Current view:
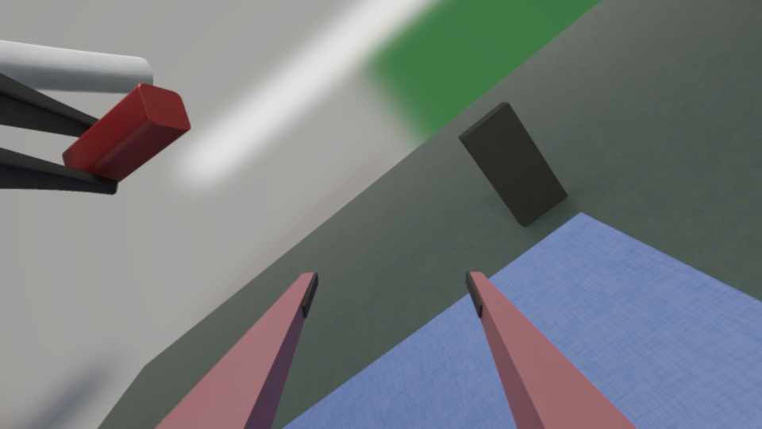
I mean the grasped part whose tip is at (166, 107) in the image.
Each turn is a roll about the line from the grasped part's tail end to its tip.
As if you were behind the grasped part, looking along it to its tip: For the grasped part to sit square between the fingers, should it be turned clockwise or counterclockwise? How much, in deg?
27° counterclockwise
